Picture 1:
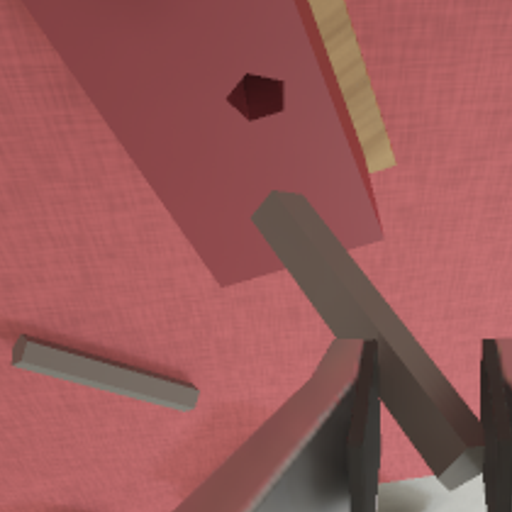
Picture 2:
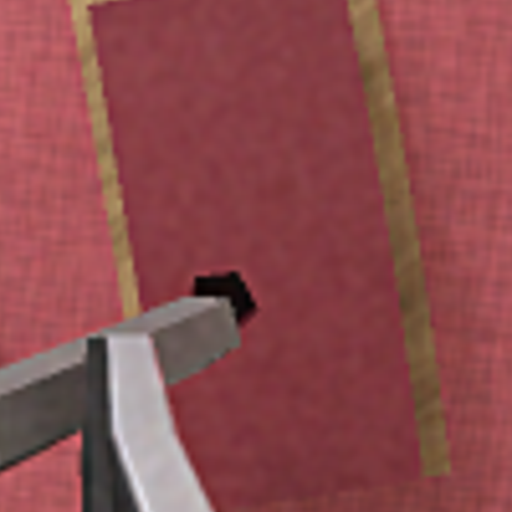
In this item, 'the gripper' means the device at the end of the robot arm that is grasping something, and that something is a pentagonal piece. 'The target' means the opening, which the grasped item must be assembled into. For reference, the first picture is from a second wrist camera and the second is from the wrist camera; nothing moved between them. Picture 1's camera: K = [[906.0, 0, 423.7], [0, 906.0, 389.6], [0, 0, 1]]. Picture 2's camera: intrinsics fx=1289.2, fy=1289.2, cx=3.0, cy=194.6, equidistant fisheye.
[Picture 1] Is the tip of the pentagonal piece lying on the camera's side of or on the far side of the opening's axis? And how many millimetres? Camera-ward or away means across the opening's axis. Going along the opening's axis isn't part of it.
0.2 mm to the camera's side
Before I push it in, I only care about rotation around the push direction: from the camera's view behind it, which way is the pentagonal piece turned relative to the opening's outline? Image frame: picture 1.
Clockwise
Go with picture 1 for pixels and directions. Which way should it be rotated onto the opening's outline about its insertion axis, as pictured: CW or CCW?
CCW
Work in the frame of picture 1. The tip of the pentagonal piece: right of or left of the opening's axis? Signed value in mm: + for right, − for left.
0.2
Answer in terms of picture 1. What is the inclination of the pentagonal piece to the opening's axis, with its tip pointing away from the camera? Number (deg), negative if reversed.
6
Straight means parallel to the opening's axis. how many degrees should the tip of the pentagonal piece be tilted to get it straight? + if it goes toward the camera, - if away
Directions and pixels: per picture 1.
+6°
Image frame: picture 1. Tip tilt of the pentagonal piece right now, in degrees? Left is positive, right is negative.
+20°
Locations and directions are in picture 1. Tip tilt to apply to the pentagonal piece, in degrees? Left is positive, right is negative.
-20°
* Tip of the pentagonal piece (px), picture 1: (278, 212)
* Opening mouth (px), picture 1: (258, 97)
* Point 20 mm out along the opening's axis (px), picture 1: (269, 165)
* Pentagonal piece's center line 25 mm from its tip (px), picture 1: (339, 294)
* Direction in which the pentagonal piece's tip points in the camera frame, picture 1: [-0.52, -0.69, 0.50]
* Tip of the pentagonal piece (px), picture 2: (207, 328)
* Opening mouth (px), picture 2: (221, 304)
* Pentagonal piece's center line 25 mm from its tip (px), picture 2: (134, 362)
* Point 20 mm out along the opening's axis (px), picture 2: (214, 317)
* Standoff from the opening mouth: 33.0 mm
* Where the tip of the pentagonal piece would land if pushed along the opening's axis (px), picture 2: (220, 306)
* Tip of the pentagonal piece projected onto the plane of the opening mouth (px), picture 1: (258, 96)
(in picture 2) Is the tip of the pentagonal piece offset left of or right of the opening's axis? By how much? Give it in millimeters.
0.2 mm left
